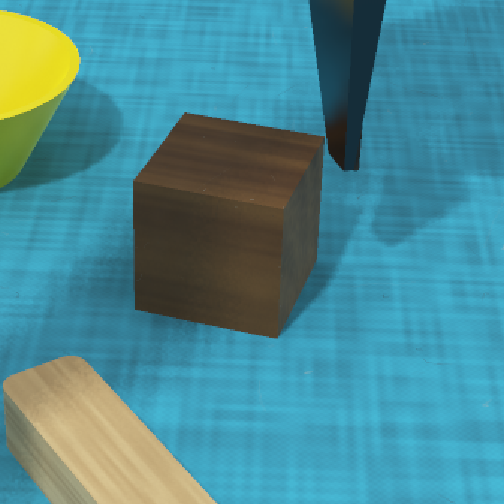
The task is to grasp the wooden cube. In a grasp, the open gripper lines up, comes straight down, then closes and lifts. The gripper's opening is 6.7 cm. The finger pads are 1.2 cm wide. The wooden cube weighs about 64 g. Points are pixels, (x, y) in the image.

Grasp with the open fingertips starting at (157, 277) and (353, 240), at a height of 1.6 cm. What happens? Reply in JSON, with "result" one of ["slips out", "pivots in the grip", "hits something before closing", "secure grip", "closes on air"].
{"result": "hits something before closing"}
